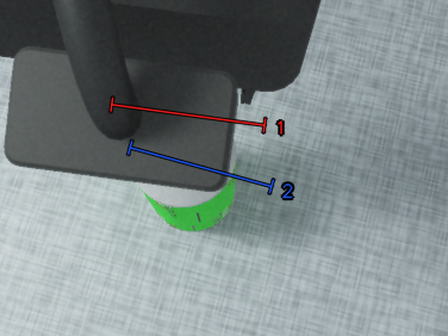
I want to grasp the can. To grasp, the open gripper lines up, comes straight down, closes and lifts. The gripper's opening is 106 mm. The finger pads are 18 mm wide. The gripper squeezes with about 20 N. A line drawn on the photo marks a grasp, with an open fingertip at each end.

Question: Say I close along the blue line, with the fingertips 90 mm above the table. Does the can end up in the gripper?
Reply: Yes.
